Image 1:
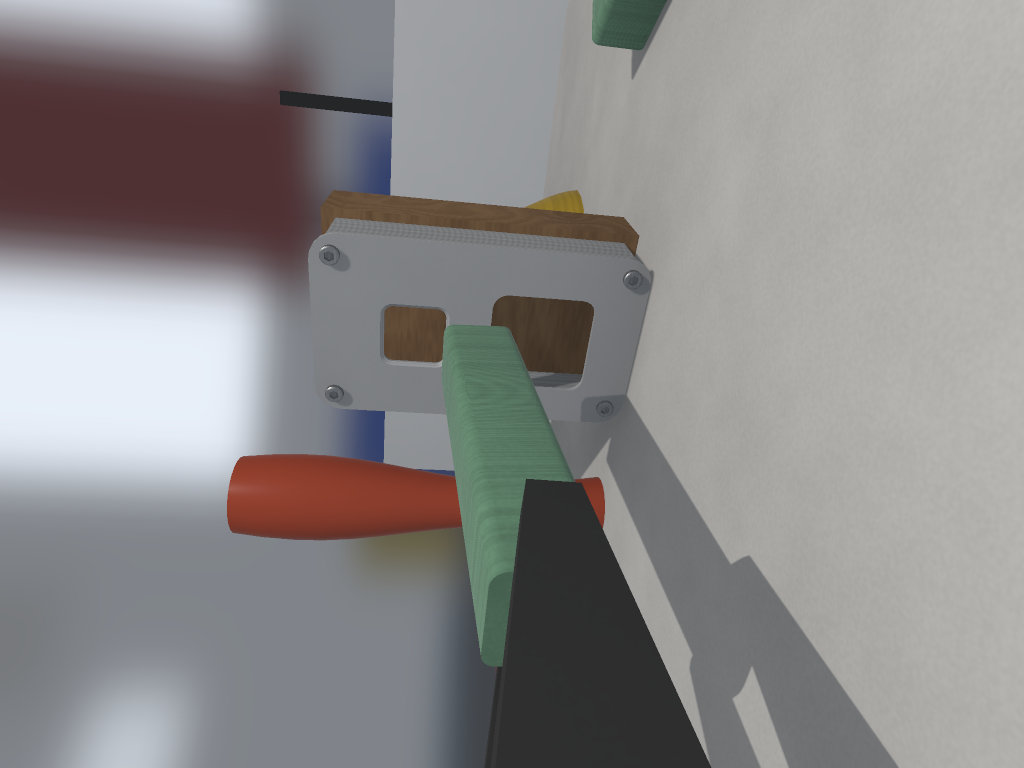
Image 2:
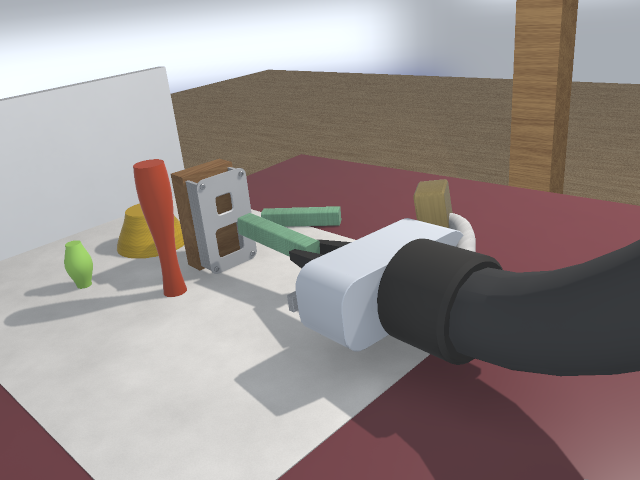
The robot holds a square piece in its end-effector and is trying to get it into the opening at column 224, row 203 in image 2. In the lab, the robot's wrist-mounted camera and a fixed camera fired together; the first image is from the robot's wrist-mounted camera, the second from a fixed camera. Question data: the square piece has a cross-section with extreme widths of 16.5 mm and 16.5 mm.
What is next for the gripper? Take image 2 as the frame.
Swing the square piece's tail end 6° toward the viewer, pivoting on its tip. Shift the square piece 10.2 mm toward the top of the picture and 13.6 mm toward the viewer. Then slide it straight in.
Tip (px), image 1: x=476, y=356
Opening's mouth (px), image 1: x=414, y=336
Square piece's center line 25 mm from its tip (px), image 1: x=489, y=404
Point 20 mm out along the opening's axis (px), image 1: x=409, y=372
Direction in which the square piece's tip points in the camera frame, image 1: [-0.16, -0.45, 0.88]
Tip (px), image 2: x=245, y=223
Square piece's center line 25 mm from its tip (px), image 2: x=264, y=231
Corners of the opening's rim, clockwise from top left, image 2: x=215, y=197, x=230, y=192, x=233, y=209, x=218, y=215
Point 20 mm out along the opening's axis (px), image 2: x=237, y=208
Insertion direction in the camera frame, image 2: [-0.68, -0.24, 0.69]
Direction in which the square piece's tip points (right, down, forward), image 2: [-0.73, -0.30, 0.62]
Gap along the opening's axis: 19.8 mm
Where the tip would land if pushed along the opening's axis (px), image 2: x=232, y=218
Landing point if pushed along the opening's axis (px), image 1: x=474, y=323

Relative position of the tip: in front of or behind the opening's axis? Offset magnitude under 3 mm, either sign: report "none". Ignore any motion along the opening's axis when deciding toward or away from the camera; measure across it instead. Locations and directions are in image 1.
In front
